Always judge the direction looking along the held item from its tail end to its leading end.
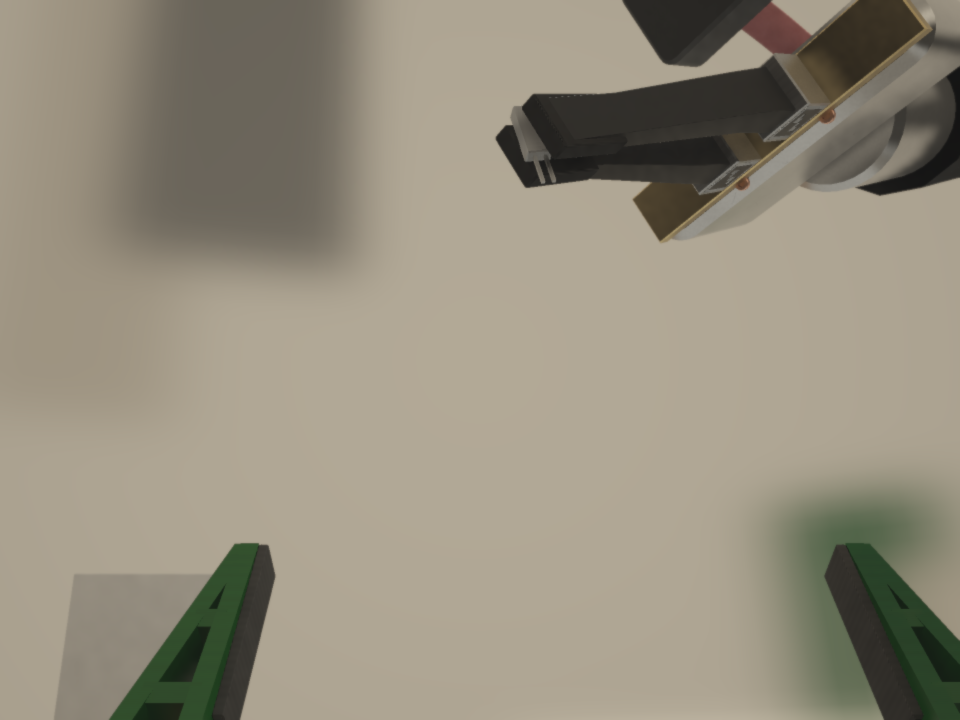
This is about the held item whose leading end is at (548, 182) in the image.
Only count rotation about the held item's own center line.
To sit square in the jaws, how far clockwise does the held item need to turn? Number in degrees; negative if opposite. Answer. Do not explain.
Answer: -26
